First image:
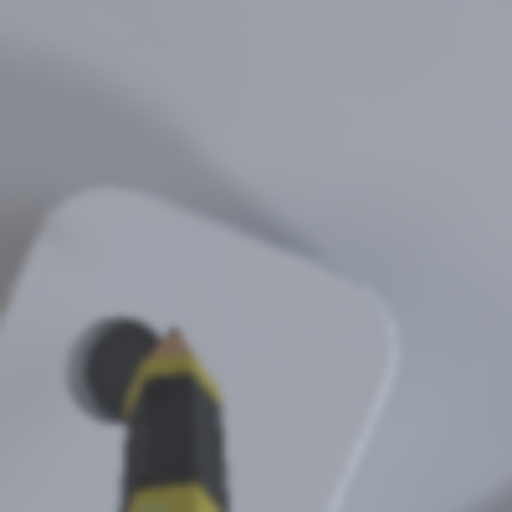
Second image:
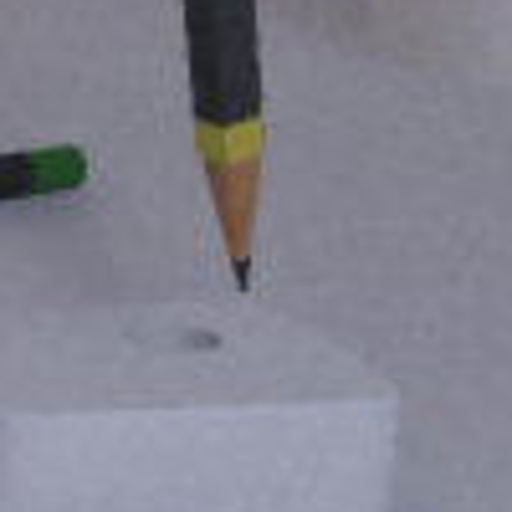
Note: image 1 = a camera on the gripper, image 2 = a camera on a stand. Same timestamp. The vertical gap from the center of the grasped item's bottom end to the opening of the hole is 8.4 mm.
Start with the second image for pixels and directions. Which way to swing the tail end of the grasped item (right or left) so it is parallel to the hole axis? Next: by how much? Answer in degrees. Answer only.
Right, 9 degrees

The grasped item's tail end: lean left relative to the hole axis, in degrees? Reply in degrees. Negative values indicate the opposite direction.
9

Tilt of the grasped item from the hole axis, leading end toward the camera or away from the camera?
Away

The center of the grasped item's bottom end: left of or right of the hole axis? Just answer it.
Right

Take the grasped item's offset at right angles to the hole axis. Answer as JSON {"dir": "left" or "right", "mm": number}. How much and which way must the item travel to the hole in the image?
{"dir": "left", "mm": 10}
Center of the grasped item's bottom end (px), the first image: (174, 330)
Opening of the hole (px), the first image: (118, 370)
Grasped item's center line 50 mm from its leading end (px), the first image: (174, 480)
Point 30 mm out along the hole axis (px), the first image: (88, 367)
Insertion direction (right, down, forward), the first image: [0.08, 0.05, 1.00]
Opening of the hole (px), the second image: (172, 337)
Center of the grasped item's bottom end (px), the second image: (243, 289)
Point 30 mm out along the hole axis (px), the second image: (192, 136)
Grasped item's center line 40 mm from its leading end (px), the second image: (223, 49)
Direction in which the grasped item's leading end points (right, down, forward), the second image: [0.06, 0.90, 0.44]
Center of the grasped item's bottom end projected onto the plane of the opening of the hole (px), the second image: (237, 346)
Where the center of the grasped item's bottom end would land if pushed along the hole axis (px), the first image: (179, 332)

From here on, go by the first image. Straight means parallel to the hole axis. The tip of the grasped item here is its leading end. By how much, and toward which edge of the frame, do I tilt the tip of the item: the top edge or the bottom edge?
20° toward the bottom edge

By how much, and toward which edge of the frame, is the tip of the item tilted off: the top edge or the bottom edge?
20° toward the top edge
